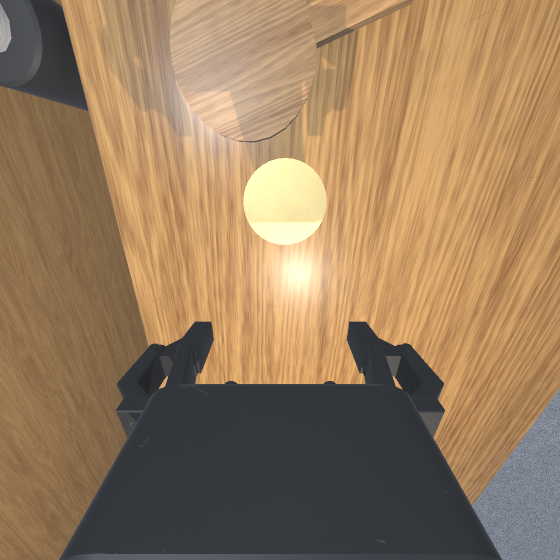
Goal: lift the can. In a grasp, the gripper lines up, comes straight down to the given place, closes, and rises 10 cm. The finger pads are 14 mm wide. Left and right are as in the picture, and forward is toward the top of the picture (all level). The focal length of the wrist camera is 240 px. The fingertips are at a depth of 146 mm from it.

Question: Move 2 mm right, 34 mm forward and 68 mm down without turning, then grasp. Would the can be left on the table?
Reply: Yes

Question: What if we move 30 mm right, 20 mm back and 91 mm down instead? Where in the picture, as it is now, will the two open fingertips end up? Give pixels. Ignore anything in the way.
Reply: (269, 289) and (352, 289)

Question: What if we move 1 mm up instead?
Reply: (212, 331) and (348, 331)
